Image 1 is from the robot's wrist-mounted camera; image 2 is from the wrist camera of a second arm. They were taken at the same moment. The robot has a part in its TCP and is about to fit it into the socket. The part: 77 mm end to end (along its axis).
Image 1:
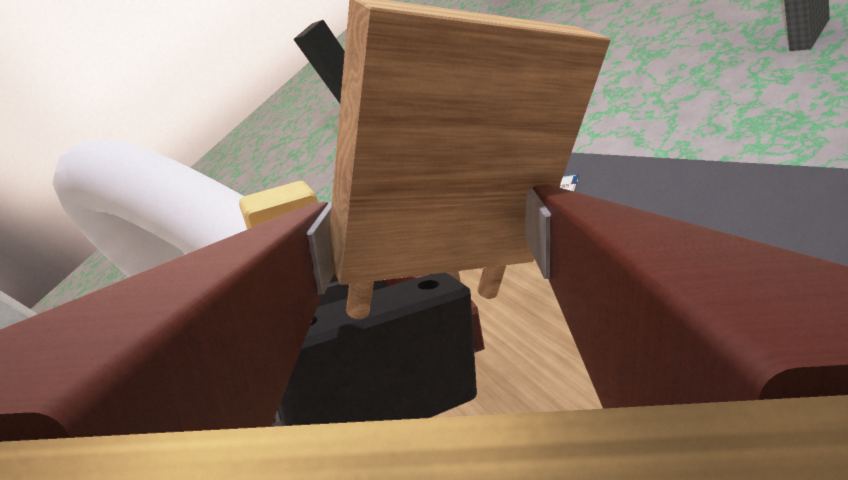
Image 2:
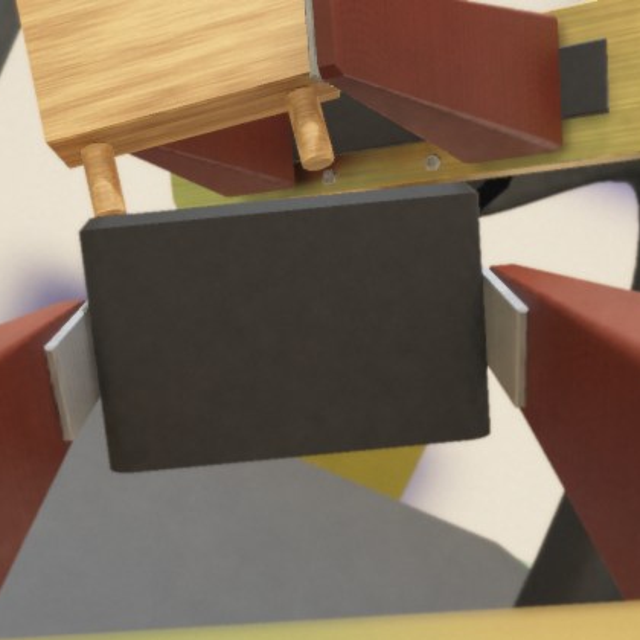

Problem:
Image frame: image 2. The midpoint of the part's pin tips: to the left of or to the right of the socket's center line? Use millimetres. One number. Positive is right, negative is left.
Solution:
-10.4
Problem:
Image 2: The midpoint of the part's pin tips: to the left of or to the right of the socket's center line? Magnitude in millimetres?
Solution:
left, 10.4 mm
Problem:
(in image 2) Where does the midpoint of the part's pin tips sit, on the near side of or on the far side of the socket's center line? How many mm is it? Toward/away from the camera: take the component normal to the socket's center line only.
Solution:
far side, 18.7 mm
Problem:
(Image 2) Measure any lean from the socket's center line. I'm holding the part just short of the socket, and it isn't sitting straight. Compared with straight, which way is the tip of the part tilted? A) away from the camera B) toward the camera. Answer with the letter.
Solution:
B
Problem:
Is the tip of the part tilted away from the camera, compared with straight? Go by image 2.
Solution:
No
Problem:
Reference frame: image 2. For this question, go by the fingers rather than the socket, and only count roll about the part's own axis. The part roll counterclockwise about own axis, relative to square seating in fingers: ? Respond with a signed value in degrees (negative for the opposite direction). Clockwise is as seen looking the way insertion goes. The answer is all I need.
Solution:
+24.4
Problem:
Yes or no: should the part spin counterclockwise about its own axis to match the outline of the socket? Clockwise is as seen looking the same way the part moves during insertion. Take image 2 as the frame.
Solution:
yes
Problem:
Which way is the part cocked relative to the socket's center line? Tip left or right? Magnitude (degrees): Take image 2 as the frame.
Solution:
right, 7.6°
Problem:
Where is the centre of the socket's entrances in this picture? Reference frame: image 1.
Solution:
(370, 302)
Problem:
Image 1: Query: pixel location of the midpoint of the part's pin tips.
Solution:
(426, 302)
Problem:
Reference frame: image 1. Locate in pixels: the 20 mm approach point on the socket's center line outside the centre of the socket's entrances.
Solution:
(361, 242)
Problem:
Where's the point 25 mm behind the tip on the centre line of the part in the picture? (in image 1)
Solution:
(442, 228)
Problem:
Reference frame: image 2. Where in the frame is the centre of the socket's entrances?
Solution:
(273, 202)
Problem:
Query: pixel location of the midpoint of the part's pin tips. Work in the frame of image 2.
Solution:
(214, 192)
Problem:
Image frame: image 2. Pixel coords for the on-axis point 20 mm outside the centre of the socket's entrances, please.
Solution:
(261, 79)
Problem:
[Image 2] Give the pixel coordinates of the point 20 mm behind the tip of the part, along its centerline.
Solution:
(192, 97)
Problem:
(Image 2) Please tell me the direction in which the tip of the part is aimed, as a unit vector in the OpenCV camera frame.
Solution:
[0.23, 0.96, -0.15]
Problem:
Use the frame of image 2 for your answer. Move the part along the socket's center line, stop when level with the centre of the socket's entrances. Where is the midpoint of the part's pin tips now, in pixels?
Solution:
(217, 213)
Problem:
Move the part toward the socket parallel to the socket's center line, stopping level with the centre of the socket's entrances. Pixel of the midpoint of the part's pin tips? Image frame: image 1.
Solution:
(427, 315)
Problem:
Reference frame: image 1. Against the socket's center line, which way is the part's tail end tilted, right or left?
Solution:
right
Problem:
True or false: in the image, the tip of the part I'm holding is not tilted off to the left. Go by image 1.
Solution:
False
